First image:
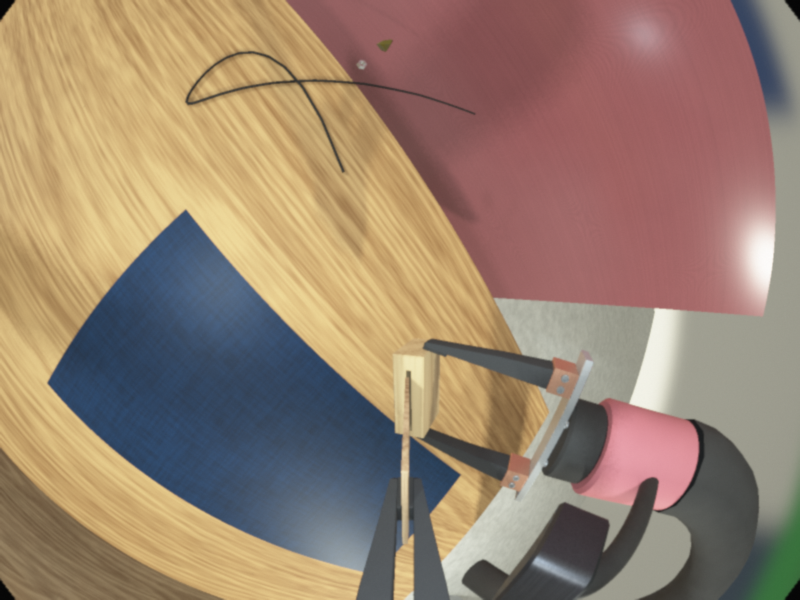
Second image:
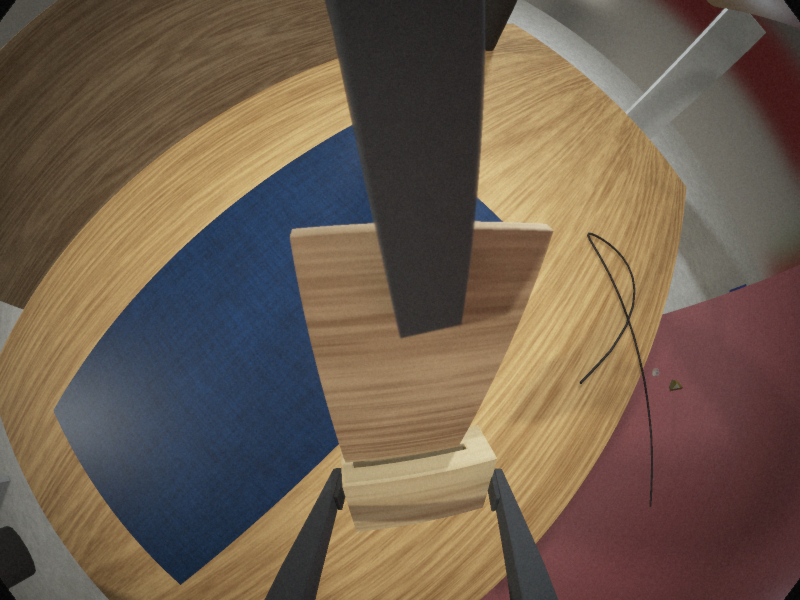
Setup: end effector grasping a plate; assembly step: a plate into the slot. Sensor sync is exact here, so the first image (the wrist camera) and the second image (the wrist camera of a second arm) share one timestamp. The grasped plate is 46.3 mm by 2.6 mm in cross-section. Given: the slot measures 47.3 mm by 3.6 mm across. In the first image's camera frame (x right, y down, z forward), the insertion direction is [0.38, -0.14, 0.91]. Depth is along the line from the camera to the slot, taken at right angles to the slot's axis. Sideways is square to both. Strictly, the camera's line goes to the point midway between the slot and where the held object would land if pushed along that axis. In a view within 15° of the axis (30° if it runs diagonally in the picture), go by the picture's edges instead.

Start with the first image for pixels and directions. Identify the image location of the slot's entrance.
(408, 402)
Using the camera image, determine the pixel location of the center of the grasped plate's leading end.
(407, 408)
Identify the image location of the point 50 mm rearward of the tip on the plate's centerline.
(406, 450)
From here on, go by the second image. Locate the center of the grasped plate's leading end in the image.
(402, 453)
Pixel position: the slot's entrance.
(410, 456)
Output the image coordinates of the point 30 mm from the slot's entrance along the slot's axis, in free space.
(409, 401)
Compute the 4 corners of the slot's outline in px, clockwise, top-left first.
(352, 460), (463, 442), (466, 448), (353, 467)
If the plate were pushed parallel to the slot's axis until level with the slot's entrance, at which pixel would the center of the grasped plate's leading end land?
(402, 457)
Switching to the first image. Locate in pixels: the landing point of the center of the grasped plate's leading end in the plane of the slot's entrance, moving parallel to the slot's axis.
(408, 406)
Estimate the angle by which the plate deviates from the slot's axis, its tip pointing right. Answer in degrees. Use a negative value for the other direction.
-16
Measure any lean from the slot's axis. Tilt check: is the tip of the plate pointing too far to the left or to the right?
left
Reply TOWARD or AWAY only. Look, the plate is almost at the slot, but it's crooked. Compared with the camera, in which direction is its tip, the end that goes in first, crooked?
AWAY
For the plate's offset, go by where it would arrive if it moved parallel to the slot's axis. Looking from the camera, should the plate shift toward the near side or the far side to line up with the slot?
Near side
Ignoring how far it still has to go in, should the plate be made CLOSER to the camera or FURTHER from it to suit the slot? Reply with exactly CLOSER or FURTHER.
CLOSER
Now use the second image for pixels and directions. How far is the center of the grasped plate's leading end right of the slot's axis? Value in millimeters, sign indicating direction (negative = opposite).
-3.2
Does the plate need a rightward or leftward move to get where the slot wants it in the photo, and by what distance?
Rightward, 3.2 mm
